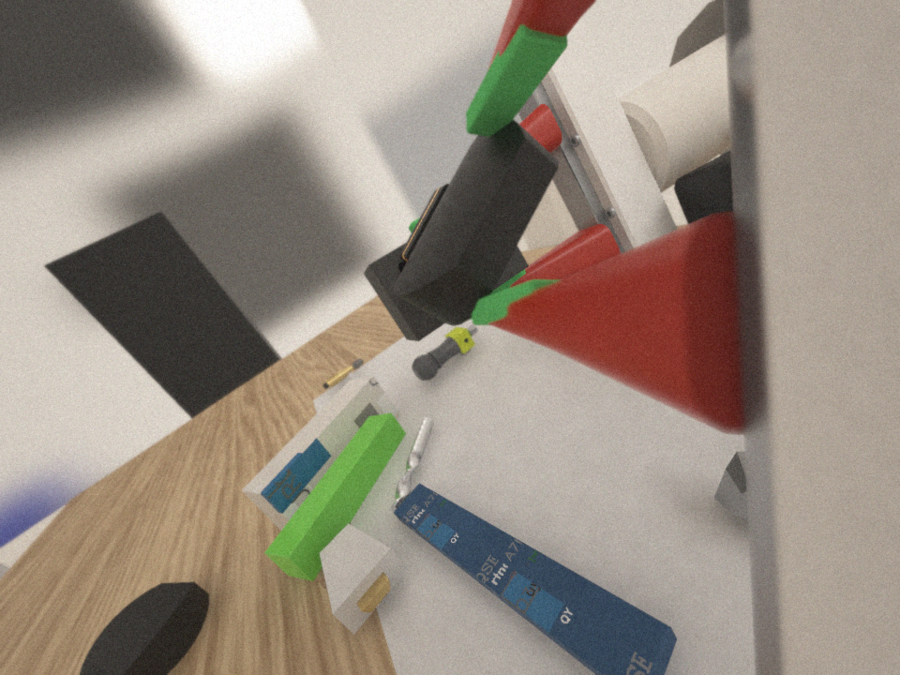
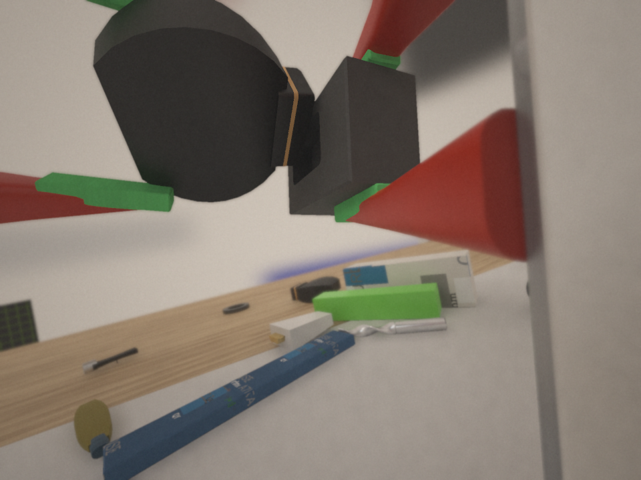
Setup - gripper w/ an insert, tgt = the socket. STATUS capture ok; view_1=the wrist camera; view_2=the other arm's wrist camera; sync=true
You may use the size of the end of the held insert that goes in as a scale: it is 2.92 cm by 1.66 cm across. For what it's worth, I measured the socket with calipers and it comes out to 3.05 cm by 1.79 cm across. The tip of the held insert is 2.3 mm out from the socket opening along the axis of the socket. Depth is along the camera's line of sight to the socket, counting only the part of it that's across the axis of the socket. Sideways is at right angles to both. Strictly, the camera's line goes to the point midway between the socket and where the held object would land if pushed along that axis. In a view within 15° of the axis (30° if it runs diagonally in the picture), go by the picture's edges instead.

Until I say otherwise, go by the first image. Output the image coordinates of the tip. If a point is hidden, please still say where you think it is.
(434, 235)
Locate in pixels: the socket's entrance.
(441, 265)
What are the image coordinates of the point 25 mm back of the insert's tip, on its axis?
(460, 228)
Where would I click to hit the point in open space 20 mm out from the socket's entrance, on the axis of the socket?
(458, 255)
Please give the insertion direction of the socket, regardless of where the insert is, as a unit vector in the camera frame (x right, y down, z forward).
[-0.31, -0.02, 0.95]
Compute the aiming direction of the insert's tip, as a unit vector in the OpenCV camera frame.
[-0.37, -0.16, 0.91]
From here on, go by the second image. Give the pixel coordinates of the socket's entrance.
(304, 153)
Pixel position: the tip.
(300, 120)
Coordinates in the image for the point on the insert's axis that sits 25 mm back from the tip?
(229, 120)
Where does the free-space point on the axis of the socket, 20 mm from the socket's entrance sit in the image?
(250, 146)
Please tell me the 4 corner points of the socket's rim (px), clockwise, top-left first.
(319, 109), (321, 163), (293, 186), (292, 145)
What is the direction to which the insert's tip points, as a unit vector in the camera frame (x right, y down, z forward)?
[0.91, -0.17, 0.38]
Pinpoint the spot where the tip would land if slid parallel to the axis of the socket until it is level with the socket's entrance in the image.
(306, 121)
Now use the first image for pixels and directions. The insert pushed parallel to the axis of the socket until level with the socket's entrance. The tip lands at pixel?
(432, 237)
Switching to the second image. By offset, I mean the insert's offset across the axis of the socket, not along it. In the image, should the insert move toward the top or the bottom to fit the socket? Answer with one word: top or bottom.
bottom
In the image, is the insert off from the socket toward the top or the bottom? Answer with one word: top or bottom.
top
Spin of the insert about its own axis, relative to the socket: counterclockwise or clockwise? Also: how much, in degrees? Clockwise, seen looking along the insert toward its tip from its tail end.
29° counterclockwise
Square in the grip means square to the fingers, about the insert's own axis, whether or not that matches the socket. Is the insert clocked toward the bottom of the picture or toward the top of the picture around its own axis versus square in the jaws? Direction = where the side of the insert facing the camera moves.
down
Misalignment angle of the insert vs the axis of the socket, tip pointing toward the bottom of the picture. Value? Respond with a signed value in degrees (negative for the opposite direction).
-8
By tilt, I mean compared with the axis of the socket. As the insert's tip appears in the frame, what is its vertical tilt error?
Tip tilted up
